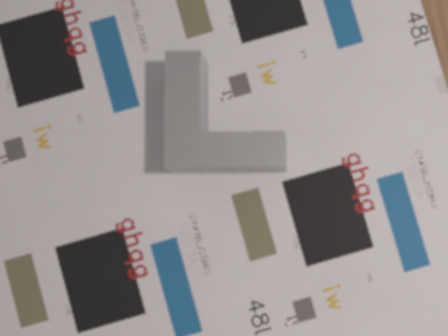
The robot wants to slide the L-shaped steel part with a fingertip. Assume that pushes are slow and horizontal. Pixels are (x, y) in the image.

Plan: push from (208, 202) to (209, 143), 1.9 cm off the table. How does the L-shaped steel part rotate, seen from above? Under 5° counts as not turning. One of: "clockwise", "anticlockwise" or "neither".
neither

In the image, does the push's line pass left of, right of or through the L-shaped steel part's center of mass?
Through it

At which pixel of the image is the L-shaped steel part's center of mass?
(211, 129)
